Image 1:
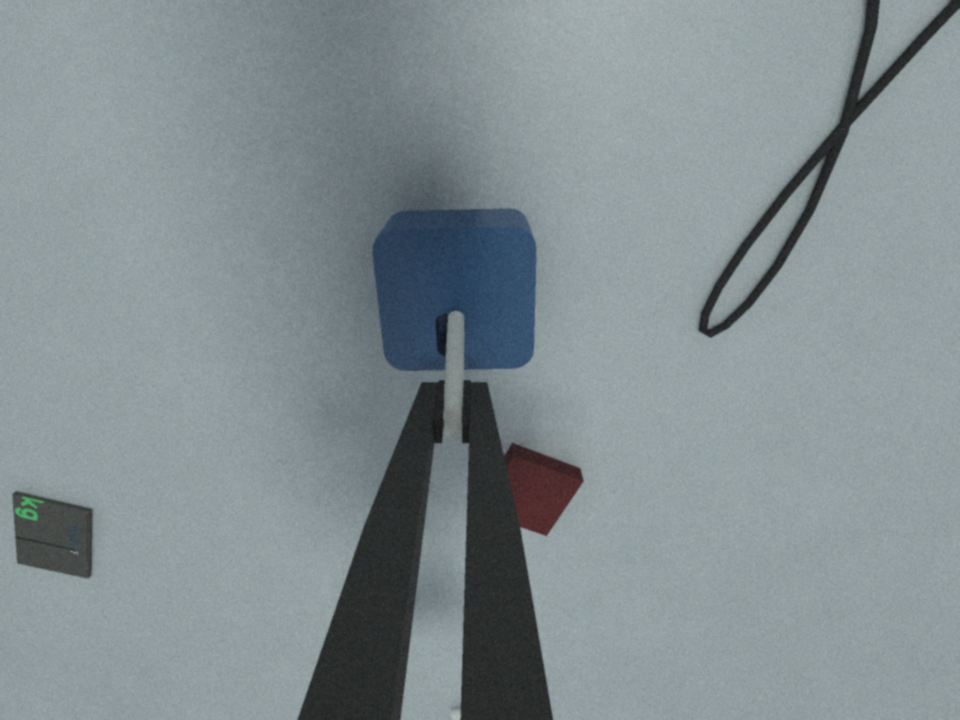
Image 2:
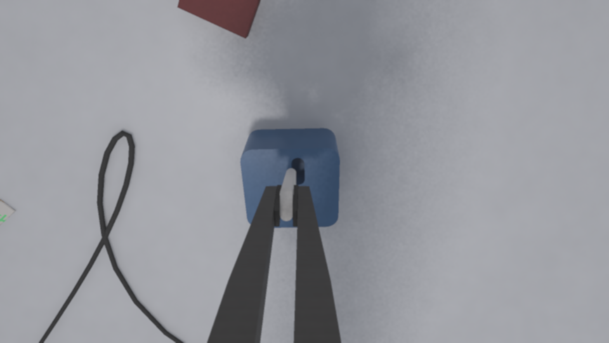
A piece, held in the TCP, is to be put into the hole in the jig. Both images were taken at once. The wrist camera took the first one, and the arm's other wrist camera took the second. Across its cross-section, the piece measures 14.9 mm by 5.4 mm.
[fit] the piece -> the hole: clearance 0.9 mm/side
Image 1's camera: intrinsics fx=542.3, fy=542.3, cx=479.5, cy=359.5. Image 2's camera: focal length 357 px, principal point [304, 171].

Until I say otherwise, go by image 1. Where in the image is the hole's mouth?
[446, 335]
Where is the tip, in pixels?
[456, 328]
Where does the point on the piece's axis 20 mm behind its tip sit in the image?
[455, 368]
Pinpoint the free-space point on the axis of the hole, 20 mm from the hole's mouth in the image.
[442, 361]
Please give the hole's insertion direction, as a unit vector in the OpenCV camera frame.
[0.00, -0.45, 0.89]
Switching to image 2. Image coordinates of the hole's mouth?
[298, 171]
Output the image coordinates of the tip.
[291, 181]
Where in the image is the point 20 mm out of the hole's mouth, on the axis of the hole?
[297, 190]
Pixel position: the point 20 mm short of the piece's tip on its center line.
[289, 190]
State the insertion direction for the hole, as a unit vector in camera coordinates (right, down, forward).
[0.00, -0.47, 0.88]
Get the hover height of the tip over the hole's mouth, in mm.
4
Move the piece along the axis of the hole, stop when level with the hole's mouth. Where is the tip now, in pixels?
[291, 178]
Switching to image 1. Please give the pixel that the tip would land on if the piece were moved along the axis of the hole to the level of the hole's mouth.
[456, 324]
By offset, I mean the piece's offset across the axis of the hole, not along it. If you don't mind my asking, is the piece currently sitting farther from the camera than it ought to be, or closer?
closer
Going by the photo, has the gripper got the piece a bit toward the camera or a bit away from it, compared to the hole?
A bit toward the camera, 5 mm.
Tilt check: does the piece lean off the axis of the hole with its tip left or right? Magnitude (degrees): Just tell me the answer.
3° left
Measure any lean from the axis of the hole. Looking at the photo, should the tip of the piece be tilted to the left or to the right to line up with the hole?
To the right.
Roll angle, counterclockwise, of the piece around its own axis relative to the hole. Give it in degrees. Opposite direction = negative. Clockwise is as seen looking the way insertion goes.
-1
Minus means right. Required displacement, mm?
3 mm
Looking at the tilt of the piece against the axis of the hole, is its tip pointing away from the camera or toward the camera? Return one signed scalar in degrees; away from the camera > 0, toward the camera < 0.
-16
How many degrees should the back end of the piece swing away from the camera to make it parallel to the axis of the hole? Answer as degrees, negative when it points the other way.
-16
